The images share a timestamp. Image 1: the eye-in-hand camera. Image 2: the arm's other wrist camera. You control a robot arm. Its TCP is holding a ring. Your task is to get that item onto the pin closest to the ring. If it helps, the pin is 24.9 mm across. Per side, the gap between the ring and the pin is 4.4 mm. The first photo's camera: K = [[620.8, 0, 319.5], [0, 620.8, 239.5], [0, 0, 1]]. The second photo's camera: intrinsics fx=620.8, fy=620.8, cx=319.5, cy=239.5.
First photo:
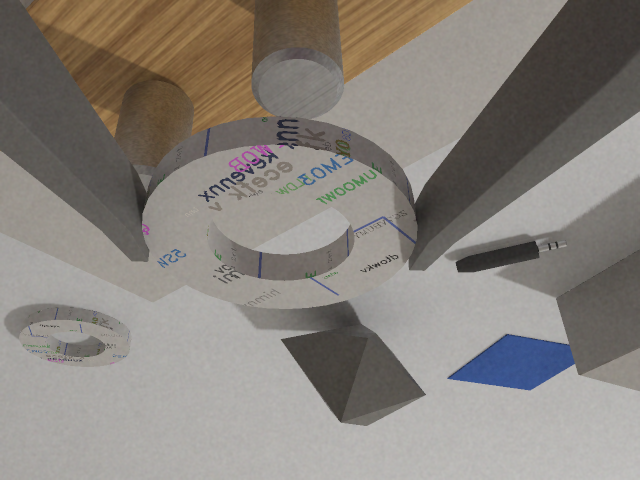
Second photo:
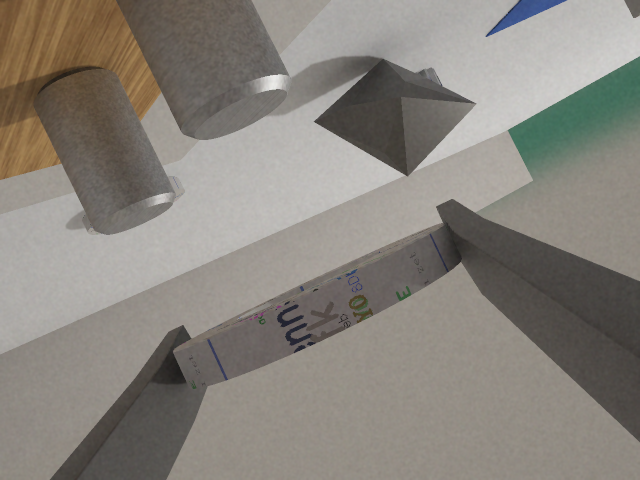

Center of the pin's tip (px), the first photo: [297, 91]
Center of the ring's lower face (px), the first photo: [282, 213]
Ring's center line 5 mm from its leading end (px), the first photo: [281, 230]
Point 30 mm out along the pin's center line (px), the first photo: [299, 175]
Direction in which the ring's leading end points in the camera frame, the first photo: [-0.01, -0.81, 0.59]
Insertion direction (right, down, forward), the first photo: [-0.03, -0.81, 0.58]
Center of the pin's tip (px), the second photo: [241, 115]
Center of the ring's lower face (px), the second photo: [309, 284]
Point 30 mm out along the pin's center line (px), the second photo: [306, 246]
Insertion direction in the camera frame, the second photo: [-0.45, -0.89, 0.03]
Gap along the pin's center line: 37.5 mm
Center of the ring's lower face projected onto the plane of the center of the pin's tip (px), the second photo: [231, 128]
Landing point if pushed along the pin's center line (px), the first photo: [282, 106]
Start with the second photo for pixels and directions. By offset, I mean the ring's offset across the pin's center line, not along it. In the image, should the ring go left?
No
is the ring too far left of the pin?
yes
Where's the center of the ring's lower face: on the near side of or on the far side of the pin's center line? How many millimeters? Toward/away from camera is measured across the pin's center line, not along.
Far side, 6.0 mm
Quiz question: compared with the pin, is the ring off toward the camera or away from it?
Away from it
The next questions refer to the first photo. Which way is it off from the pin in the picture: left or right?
Left
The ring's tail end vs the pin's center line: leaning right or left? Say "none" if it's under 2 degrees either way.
none
